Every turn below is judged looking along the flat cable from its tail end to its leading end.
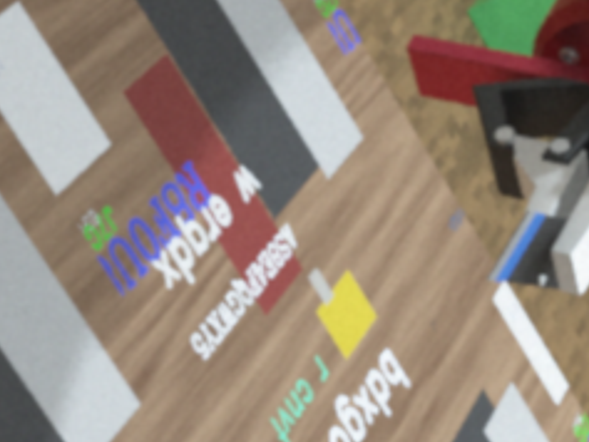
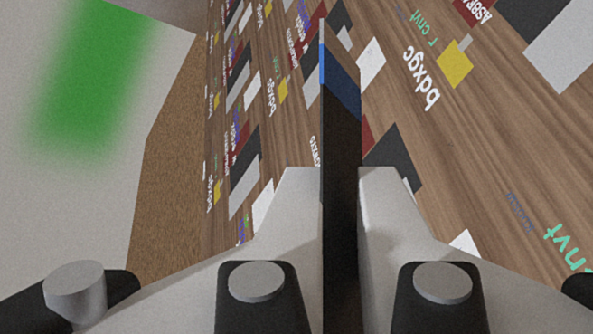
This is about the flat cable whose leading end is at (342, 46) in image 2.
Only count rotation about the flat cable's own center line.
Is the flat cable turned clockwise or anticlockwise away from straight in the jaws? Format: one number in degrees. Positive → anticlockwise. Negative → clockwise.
19
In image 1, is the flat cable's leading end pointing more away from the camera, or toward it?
toward
